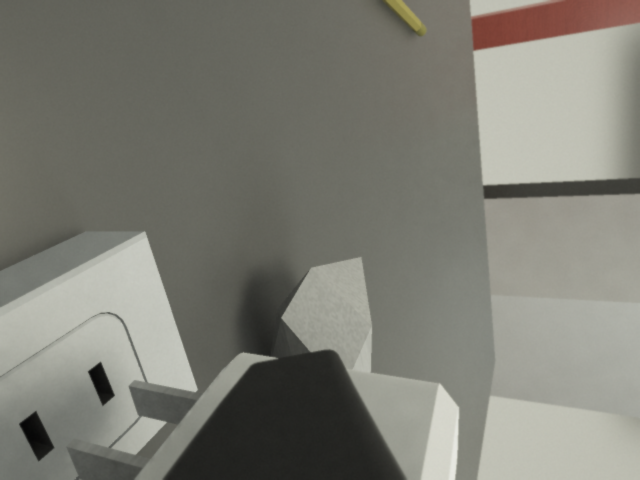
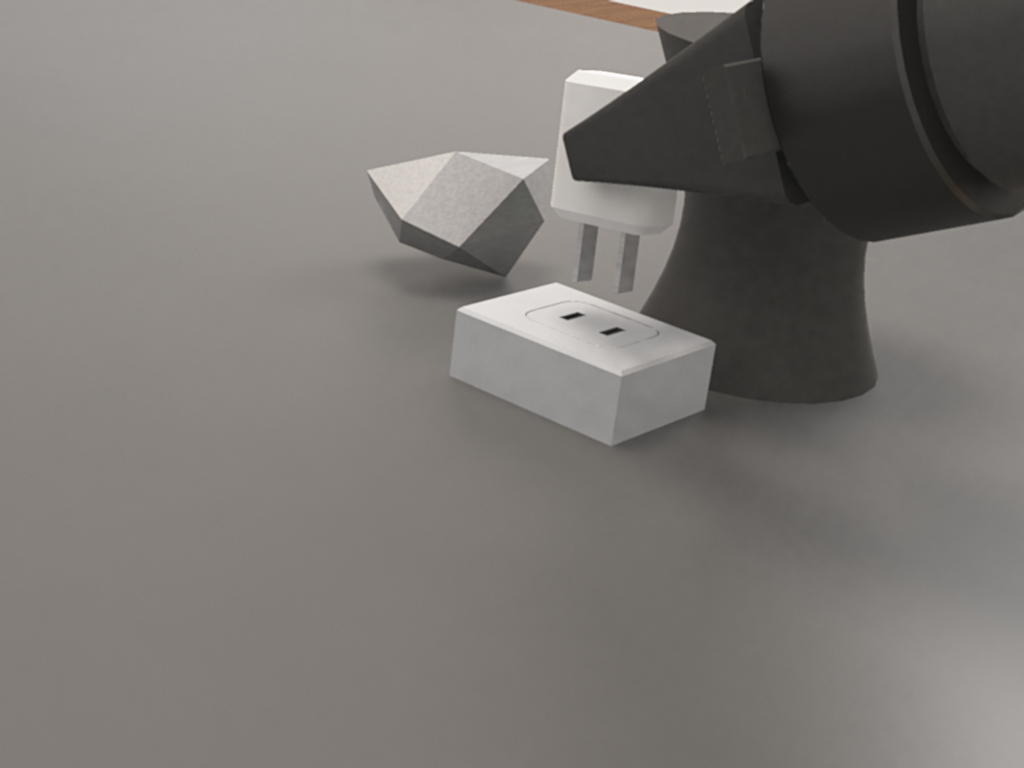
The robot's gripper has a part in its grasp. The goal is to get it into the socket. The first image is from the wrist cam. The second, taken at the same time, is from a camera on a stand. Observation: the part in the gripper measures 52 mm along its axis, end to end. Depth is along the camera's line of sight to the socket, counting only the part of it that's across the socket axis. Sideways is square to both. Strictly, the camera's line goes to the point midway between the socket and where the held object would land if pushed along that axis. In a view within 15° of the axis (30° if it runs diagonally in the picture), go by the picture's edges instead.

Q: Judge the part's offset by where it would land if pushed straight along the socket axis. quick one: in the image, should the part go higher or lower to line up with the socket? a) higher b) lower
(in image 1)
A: a
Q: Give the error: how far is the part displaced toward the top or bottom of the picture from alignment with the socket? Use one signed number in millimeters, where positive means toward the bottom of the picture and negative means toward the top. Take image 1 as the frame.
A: +1.1 mm
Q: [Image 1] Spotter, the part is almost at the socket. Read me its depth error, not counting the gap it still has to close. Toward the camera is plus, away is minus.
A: +0.7 mm
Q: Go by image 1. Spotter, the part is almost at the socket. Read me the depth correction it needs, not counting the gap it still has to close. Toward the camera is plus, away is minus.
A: -0.7 mm
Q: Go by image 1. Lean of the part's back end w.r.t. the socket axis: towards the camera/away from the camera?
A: away
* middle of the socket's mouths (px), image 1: (71, 408)
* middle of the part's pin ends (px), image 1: (106, 425)
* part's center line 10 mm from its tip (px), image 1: (159, 438)
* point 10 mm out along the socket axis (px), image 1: (112, 418)
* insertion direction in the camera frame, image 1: [-0.89, 0.00, 0.45]
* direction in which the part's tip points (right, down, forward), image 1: [-0.94, -0.06, 0.35]
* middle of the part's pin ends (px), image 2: (602, 287)
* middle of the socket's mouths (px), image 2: (592, 323)
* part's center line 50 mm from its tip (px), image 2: (628, 84)
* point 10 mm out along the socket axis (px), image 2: (597, 286)
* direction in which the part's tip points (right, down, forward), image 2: [-0.11, 0.96, 0.25]
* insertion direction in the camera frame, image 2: [-0.12, 0.92, 0.37]
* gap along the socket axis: 10.1 mm
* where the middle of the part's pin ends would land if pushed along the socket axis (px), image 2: (596, 325)
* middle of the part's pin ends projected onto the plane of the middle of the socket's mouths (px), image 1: (64, 414)
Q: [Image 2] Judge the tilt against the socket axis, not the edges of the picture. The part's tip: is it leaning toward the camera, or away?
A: toward
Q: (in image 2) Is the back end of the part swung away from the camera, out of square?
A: Yes
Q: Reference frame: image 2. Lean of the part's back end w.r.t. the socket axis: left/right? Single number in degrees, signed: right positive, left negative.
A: -1
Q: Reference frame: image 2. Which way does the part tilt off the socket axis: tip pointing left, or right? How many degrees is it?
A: right, 1°
